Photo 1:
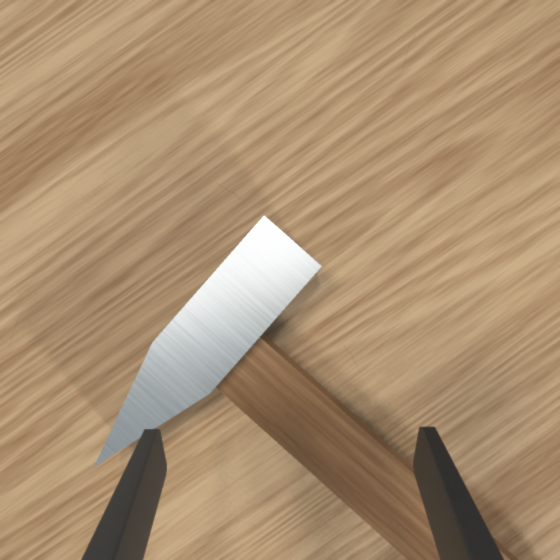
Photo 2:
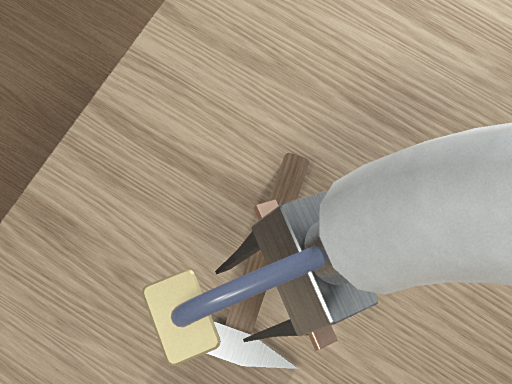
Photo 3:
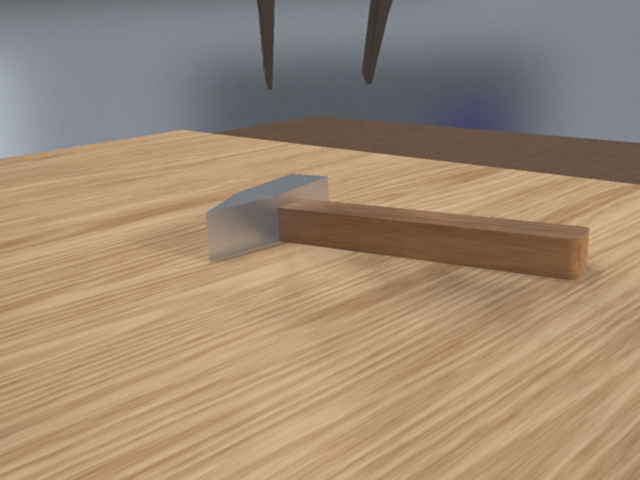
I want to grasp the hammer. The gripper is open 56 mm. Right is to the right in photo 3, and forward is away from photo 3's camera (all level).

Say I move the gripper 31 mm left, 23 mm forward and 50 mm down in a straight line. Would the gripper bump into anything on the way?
No.
